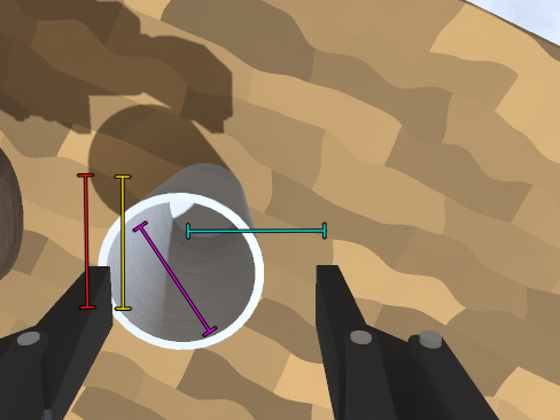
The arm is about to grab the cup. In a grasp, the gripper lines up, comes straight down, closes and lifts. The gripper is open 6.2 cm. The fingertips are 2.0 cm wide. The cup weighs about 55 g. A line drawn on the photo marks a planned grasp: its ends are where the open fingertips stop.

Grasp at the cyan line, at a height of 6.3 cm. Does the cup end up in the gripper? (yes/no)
yes
